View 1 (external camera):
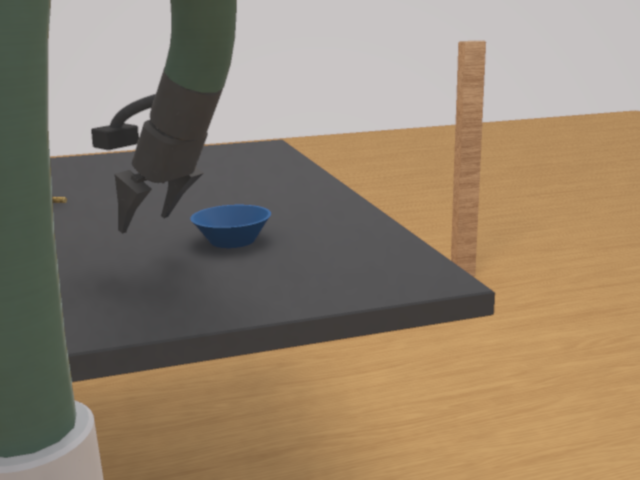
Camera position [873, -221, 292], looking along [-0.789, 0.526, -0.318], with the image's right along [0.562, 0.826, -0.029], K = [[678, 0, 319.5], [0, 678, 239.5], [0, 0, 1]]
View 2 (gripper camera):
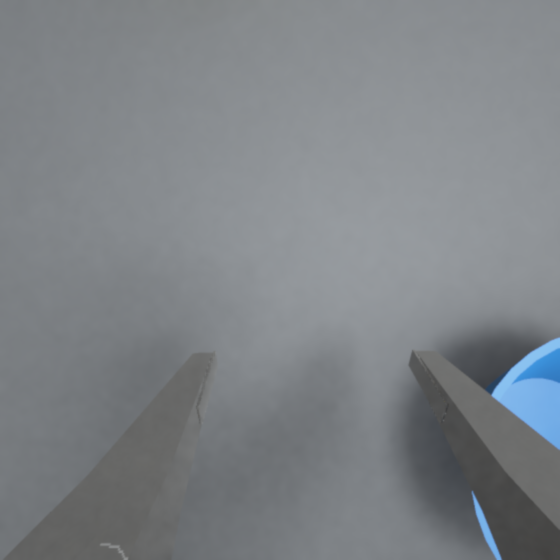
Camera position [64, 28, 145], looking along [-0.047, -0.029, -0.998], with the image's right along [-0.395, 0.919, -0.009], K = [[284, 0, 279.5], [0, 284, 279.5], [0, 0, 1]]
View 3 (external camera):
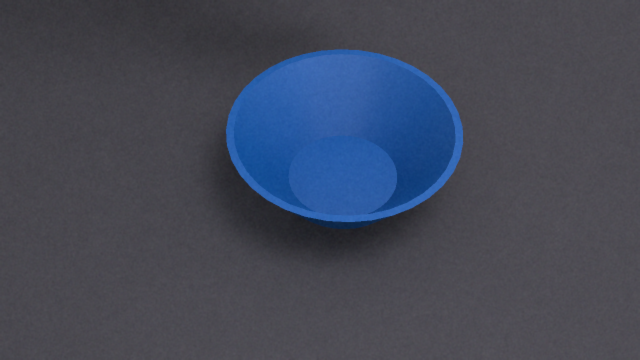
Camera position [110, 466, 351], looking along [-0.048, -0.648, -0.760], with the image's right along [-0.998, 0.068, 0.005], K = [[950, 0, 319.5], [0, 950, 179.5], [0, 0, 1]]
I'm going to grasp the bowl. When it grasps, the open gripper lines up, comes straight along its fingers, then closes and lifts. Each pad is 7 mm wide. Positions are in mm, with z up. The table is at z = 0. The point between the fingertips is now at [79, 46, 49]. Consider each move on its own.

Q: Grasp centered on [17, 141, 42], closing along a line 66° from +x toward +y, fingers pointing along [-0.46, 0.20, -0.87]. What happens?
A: The fingers miss it, and close on air.

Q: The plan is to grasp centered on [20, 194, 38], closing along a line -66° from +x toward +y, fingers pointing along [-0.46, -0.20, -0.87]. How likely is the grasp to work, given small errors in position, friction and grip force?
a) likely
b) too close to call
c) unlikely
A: c
